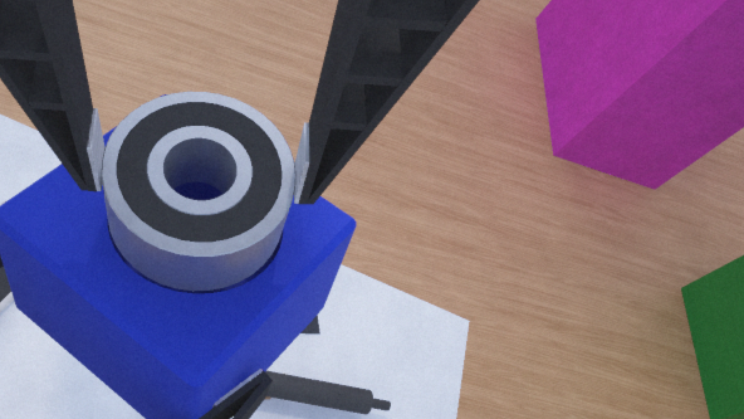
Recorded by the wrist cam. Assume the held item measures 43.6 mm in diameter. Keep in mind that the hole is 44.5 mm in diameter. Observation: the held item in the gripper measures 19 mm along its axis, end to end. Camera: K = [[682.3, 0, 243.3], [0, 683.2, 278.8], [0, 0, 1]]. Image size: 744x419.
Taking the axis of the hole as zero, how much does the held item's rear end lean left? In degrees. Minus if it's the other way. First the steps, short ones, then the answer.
Leading end at (196, 210)
10 mm back along its center line: (198, 188)
If it were straight, that would be at (199, 183)
The difference has a component of 0.0 px left
At about 4.26 px/mm, that's 0.0 / 4.26 = 0.0 mm
Its rear end leans asin(0.0 / 10) = 0° that way
Final answer: 0
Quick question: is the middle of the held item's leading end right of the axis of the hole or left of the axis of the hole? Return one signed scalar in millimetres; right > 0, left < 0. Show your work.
Leading end at (196, 210), hole at (196, 219)
Gap along the axis ≈ 3.8 mm
Pushed straight in, it lands at (195, 219)
Its miss has a component of 1.0 px left
Scale that way ≈ 3.97 px/mm
Offset = 1.0 / 3.97 = 0.3 mm
Final answer: -0.3
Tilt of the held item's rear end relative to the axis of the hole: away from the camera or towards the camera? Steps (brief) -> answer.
If it were straight, the held item would be seen about 40° from end-on
It's seen about 30° from end-on
Its rear end leans 40 - 30 = 10° towards the camera, so its leading end points away from the camera
Final answer: Towards
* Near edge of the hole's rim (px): (190, 293)
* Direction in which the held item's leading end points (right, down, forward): [-0.11, 0.41, 0.91]
